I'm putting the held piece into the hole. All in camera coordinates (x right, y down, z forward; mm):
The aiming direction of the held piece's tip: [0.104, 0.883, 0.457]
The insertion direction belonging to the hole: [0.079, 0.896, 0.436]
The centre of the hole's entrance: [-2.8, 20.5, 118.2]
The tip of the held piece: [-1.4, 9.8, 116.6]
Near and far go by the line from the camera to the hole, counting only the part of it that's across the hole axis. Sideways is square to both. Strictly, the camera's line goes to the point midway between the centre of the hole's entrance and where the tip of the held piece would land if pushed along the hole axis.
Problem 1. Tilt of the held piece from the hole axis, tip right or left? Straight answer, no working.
Right
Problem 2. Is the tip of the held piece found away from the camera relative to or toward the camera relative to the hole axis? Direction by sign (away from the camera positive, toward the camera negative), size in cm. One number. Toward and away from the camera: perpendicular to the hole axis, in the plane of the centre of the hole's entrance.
0.3
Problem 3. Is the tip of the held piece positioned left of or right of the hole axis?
Right
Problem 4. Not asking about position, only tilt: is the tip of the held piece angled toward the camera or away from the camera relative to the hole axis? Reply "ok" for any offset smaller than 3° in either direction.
ok
